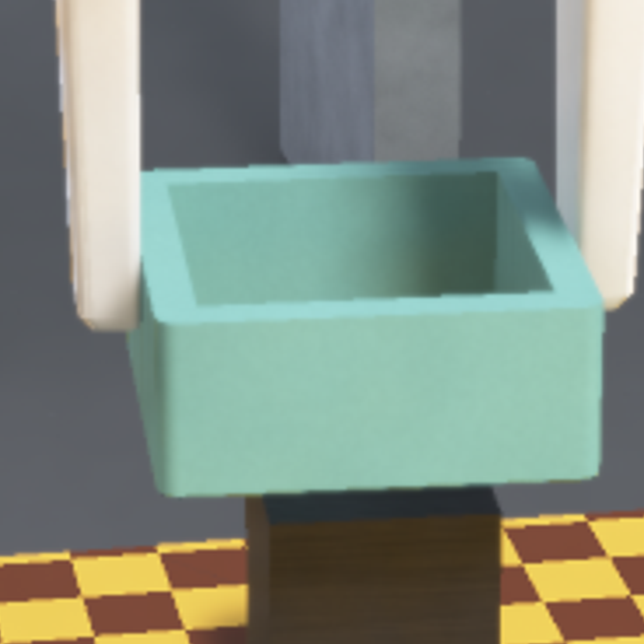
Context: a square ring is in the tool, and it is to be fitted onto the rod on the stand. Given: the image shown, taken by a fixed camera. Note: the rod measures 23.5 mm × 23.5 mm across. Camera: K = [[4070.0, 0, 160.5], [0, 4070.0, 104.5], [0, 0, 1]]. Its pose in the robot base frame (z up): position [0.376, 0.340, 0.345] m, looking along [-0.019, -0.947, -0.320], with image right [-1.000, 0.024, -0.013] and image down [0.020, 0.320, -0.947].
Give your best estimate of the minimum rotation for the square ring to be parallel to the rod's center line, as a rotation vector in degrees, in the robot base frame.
[0, 0, 0]
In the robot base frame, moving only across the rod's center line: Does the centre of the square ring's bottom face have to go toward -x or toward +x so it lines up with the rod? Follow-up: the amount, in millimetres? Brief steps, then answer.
Move to the right ≈ 1.8 mm, along [-1.00, 0.07, 0.00]
Move away from the viewer ≈ 4.1 mm, along [-0.07, -1.00, 0.00]
x: 1.8 × -1.0 + 4.1 × -0.07 = -2.1 mm
=> -x, 2.1 mm
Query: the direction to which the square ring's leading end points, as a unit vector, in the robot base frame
[0.00, 0.00, -1.00]
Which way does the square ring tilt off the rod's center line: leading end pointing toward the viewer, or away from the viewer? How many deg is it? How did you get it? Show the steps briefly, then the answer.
Leading end at (352, 403)
10 mm back along its center line: (353, 311)
If it were straight, that would be at (353, 311)
The difference has a component of 0.0 px toward the viewer
At about 3.68 px/mm, that's 0.0 / 3.68 = 0.0 mm
Its upper end leans asin(0.0 / 10) = 0° that way
=> 0 degrees
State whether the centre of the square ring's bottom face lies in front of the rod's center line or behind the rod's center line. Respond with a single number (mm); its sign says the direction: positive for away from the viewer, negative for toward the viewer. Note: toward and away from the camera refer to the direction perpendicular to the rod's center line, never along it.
-4.1
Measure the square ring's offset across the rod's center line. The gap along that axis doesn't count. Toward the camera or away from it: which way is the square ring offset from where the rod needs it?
Toward
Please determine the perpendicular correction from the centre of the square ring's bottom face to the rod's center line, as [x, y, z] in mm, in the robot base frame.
[-2.1, -4.0, 0.0]
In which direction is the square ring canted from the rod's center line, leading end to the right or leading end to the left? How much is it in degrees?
0 degrees
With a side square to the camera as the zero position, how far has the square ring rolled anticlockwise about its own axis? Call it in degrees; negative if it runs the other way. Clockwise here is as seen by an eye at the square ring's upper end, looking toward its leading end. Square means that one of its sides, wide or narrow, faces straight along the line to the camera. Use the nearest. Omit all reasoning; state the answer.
7
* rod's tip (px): (370, 471)
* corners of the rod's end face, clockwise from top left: (245, 431), (466, 421), (502, 513), (269, 524)
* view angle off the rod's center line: 66 degrees
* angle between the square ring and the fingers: 0 degrees
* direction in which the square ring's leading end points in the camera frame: [0.01, 0.95, 0.32]
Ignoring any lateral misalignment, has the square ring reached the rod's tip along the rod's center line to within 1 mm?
no
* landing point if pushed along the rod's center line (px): (352, 488)
